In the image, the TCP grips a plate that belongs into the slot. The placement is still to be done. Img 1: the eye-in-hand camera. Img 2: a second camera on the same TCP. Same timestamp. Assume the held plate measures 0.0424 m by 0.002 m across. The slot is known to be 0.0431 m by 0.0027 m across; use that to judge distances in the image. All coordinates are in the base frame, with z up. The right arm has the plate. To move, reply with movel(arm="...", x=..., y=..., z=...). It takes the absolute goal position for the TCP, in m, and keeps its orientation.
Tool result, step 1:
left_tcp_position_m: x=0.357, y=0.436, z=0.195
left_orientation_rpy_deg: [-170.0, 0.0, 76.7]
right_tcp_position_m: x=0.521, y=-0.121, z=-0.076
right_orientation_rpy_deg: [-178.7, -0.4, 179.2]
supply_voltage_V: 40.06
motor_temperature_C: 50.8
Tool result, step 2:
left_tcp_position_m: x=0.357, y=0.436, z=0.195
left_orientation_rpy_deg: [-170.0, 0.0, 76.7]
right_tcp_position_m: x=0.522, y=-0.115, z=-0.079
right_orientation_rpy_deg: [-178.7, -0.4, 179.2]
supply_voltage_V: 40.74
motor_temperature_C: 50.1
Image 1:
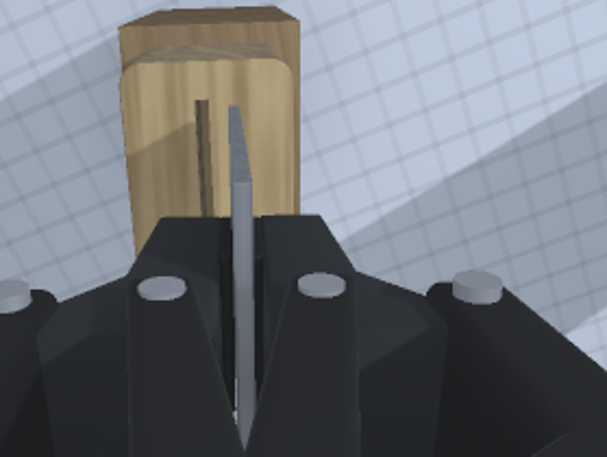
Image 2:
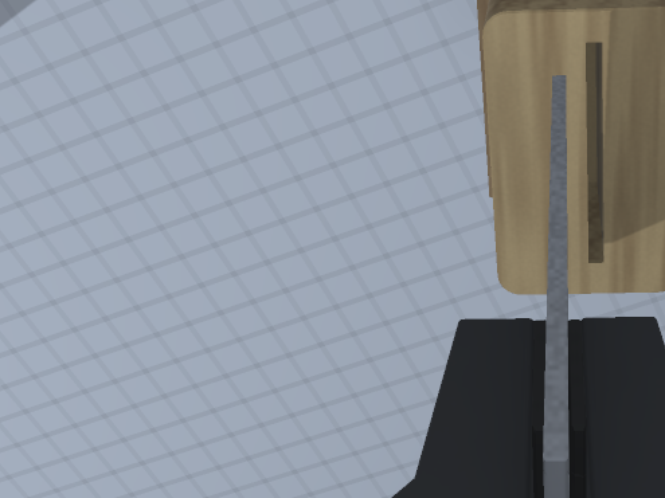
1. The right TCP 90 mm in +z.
movel(arm="right", x=0.522, y=-0.115, z=0.011)
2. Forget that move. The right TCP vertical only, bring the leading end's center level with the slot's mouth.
movel(arm="right", x=0.522, y=-0.115, z=-0.088)
